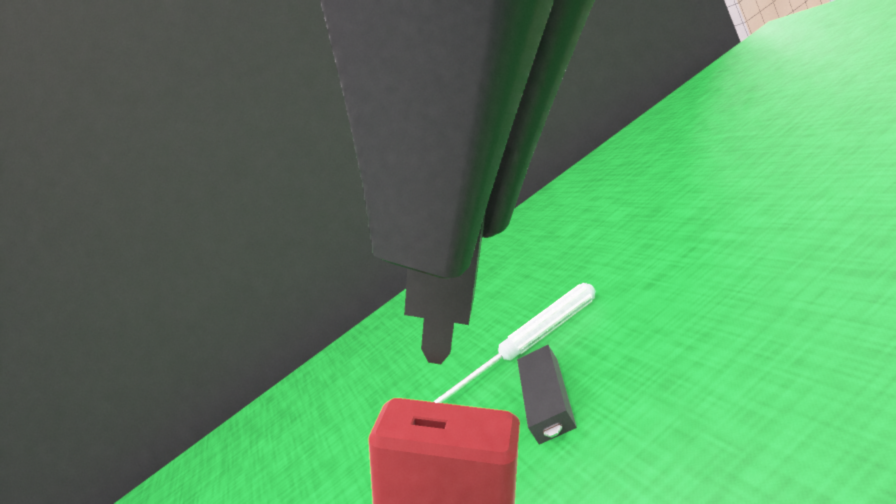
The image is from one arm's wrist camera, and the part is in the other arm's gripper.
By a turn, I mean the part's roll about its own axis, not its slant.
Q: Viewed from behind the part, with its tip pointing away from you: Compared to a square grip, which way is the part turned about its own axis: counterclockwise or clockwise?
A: Counterclockwise

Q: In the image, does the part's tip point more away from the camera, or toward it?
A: Away
